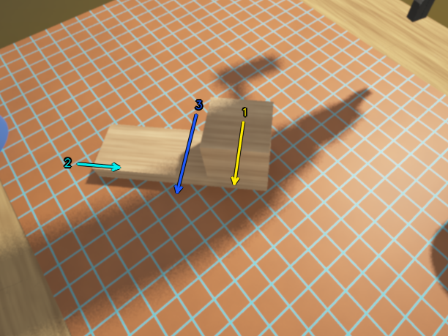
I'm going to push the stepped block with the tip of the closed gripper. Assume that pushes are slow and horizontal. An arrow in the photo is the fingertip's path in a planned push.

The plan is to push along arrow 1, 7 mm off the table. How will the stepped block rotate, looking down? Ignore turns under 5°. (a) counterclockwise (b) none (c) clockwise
c
